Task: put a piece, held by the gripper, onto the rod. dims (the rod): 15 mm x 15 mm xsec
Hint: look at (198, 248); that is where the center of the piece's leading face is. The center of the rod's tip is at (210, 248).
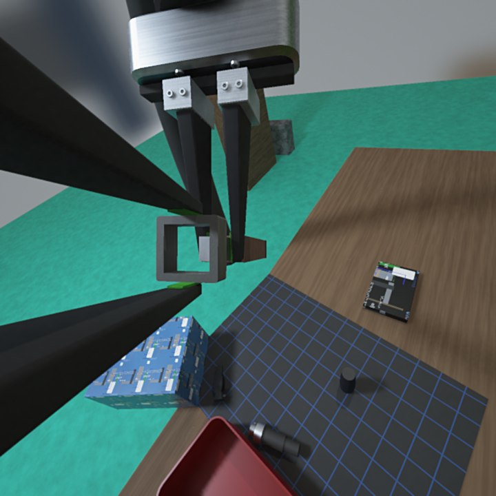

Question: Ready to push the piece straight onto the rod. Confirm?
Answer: Yes. It's lined up and straight, so guide it straight on.
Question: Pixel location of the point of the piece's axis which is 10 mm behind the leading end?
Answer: (189, 248)
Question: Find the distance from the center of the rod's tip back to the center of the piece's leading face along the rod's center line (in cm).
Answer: 1.79
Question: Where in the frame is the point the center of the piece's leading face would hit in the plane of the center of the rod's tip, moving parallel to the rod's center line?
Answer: (210, 248)
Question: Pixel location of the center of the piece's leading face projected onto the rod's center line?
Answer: (198, 248)
